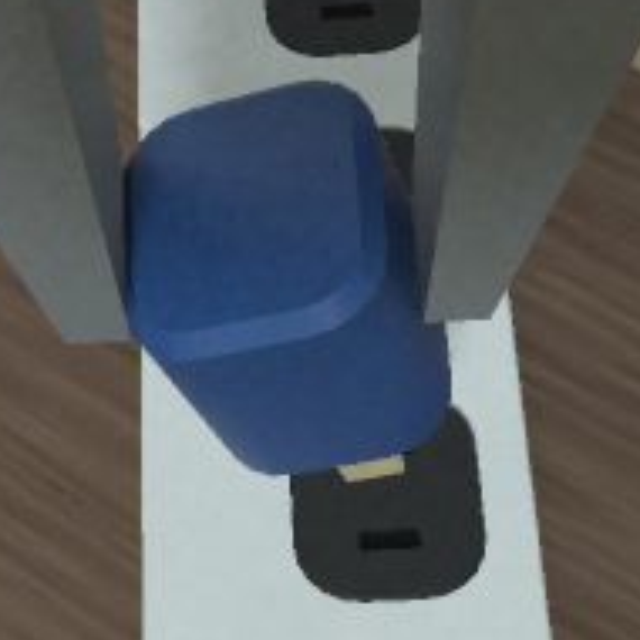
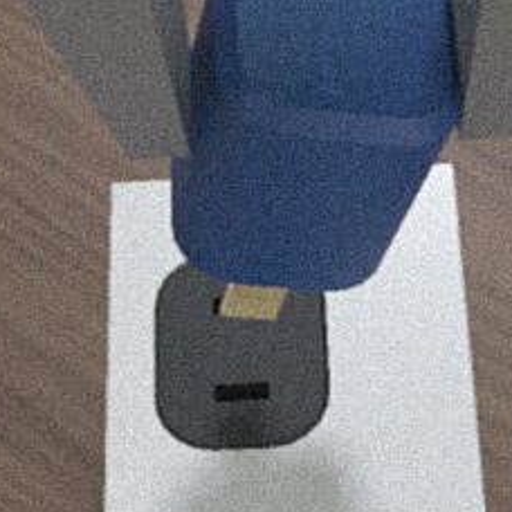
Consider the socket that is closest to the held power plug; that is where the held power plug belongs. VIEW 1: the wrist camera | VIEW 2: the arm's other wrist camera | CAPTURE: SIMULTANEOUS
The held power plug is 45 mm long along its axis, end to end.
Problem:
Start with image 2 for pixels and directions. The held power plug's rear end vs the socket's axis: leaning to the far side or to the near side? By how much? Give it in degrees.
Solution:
far side, 1°
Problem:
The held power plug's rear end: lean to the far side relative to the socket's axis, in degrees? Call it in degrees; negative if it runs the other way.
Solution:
1
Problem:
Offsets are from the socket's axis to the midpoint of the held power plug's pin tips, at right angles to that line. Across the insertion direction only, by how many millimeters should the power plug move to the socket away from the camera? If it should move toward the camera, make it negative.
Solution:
-0.8 mm
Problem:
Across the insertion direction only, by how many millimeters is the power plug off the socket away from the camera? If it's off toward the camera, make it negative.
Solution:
+0.8 mm
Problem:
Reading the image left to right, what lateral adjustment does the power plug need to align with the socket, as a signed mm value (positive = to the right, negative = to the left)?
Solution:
-2.4 mm
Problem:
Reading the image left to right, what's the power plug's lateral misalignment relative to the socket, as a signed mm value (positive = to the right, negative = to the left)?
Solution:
+2.4 mm
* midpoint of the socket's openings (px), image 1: (385, 492)
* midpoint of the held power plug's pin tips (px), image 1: (371, 419)
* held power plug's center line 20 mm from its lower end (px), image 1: (322, 338)
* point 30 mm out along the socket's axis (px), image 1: (395, 364)
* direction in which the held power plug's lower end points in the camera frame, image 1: [0.36, 0.34, 0.87]
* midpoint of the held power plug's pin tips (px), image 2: (246, 267)
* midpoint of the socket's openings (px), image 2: (240, 347)
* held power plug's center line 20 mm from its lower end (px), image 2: (283, 172)
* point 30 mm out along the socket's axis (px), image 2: (220, 237)
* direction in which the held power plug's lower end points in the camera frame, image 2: [-0.19, 0.47, 0.86]
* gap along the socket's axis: 20.3 mm
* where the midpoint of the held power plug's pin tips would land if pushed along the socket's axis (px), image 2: (257, 339)
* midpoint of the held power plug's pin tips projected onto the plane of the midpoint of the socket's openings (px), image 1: (367, 501)
